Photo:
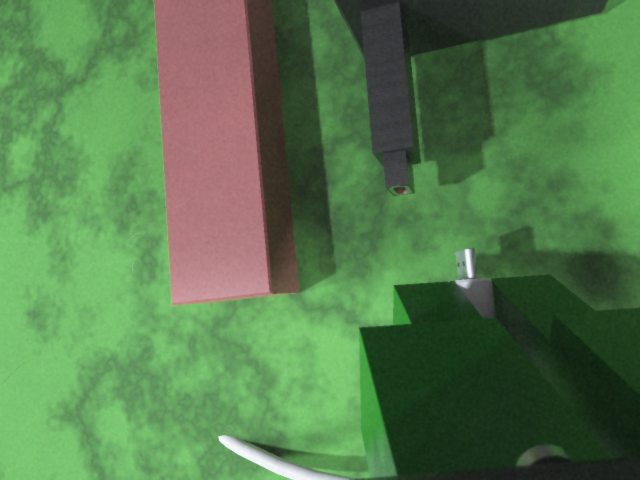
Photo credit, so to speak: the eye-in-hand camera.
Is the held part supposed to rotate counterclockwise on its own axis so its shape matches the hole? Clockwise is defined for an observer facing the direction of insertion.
Yes
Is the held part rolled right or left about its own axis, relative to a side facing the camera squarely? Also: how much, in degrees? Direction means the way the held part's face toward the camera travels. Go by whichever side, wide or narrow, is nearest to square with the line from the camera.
19° right
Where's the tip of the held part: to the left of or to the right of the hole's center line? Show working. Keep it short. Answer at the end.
Tip at (464, 249), hole at (400, 190)
Gap along the axis ≈ 15.7 mm
Pushed straight in, it lands at (457, 184)
Its miss has a component of 57.4 px right
Scale that way ≈ 4.27 px/mm
Offset = 57.4 / 4.27 = 13.4 mm
So: Right
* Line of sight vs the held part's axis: 86°
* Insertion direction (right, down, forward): [-0.07, -0.99, 0.12]
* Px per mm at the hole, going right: 4.2
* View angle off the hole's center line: 78°
